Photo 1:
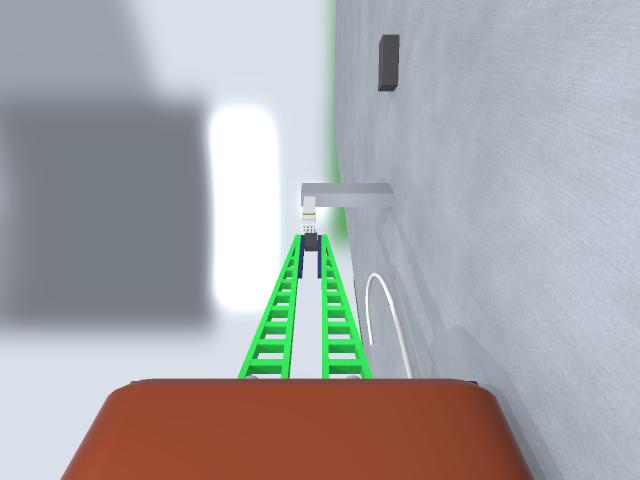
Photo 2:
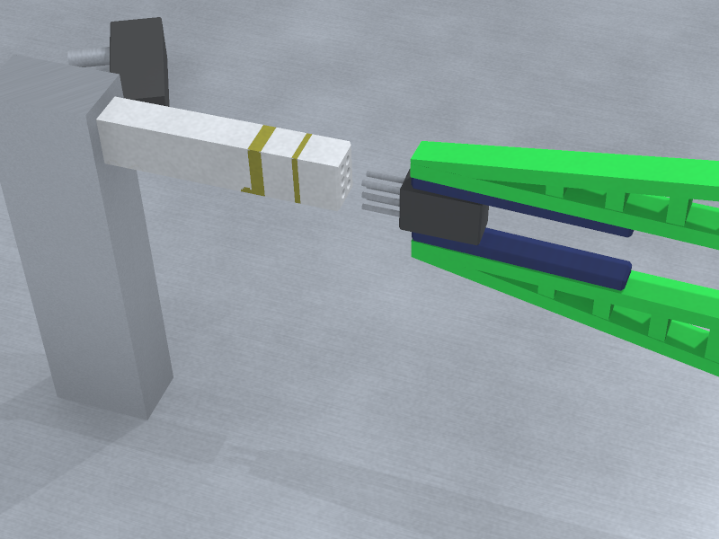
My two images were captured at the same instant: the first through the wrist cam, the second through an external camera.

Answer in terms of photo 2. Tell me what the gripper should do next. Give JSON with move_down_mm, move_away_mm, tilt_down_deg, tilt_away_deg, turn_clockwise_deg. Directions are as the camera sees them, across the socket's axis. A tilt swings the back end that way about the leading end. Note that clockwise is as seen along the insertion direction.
{"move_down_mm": -1.5, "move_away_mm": -1.6, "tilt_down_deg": 0, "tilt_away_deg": -2, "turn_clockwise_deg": 0}
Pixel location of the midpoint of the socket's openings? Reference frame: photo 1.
(308, 228)
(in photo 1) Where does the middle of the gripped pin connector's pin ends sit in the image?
(311, 231)
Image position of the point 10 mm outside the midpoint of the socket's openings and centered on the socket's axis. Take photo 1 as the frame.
(307, 236)
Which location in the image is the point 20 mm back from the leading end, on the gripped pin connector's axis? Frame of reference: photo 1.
(311, 247)
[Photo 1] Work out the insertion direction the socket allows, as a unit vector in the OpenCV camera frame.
[0.00, -0.55, 0.83]
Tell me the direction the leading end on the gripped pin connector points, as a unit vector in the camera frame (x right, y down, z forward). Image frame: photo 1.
[-0.03, -0.53, 0.85]
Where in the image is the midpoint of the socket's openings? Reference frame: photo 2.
(345, 176)
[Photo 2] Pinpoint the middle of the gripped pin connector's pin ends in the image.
(364, 190)
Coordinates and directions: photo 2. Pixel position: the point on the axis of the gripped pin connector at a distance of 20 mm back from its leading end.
(481, 213)
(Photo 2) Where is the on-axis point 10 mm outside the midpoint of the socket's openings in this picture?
(402, 188)
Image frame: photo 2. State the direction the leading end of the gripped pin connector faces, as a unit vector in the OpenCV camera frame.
[-0.95, -0.21, 0.23]
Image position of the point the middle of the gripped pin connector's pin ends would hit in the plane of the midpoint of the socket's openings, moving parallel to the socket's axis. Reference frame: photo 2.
(346, 186)
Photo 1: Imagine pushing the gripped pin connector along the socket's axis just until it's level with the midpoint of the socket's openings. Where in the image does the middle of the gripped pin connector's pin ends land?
(311, 228)
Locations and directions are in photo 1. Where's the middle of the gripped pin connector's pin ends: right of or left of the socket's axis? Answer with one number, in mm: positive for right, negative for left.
2
